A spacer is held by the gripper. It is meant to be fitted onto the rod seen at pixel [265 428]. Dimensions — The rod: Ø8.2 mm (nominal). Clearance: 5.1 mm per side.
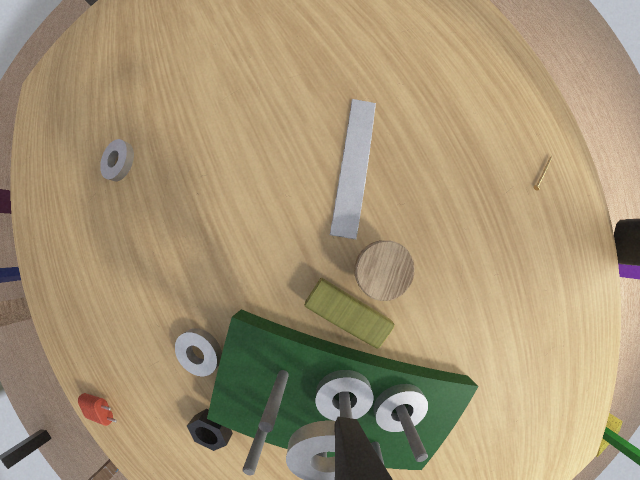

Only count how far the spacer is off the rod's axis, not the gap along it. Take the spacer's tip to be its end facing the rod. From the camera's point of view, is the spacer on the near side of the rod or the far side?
The far side.
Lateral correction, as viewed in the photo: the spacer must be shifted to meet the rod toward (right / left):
Left
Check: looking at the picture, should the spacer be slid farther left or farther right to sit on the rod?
Farther left
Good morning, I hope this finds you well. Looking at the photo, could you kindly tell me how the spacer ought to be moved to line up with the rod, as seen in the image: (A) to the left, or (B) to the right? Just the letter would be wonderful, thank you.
A
